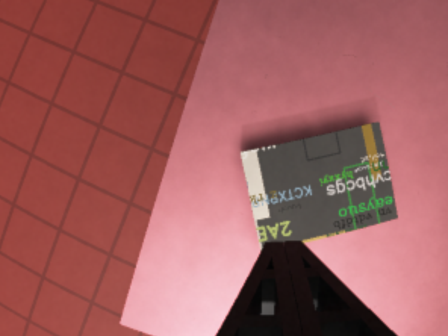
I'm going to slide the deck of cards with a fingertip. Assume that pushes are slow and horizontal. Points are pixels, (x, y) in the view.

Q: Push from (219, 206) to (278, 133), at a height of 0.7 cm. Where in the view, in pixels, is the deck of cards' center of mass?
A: (319, 186)

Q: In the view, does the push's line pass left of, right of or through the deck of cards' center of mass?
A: Left of it

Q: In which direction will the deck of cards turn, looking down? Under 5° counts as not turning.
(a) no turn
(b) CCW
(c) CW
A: c
